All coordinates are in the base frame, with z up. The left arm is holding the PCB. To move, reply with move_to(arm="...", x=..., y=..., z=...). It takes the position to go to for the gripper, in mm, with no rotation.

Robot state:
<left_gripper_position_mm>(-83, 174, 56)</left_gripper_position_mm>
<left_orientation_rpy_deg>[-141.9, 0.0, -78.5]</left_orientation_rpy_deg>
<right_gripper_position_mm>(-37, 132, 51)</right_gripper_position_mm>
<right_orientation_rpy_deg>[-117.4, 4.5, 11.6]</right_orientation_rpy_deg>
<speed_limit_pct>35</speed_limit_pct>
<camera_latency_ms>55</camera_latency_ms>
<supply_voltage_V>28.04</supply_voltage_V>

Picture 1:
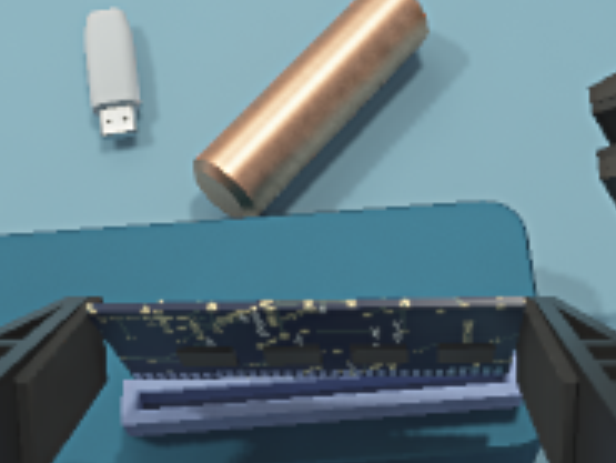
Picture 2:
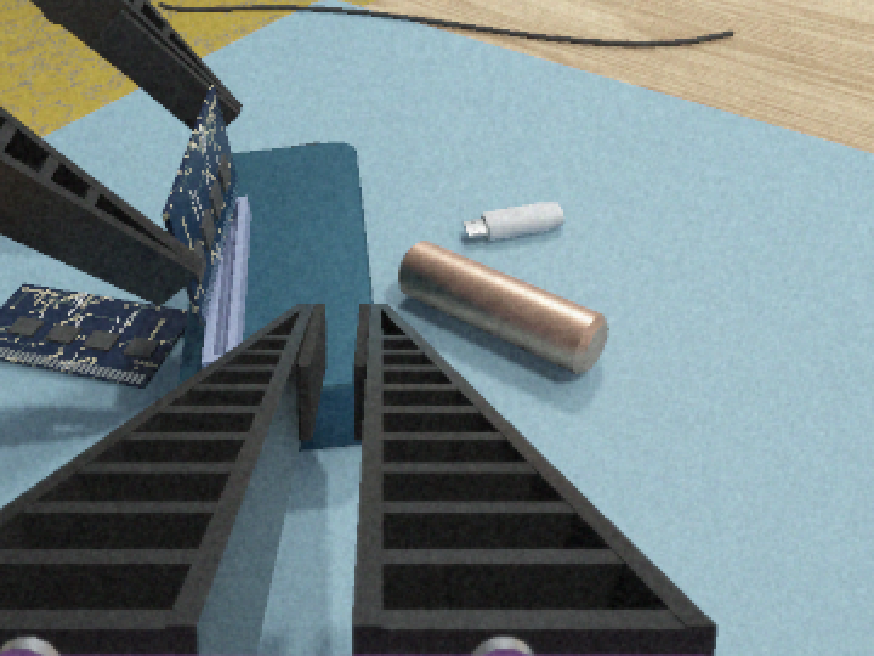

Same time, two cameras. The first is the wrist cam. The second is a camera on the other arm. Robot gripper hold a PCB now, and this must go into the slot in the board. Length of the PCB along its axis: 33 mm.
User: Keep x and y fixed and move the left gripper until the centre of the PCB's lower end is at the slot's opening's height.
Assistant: move_to(arm="left", x=-83, y=174, z=49)
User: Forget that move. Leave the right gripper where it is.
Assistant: move_to(arm="right", x=-37, y=132, z=51)
